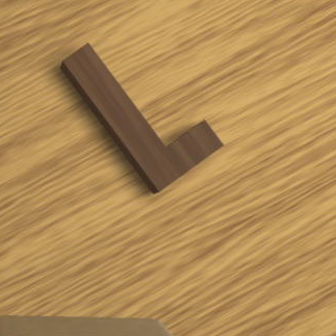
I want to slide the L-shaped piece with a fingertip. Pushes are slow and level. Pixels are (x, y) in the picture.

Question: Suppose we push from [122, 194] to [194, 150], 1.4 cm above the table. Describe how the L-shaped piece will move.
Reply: It slides, and turns counterclockwise by about 40° (seen from above).
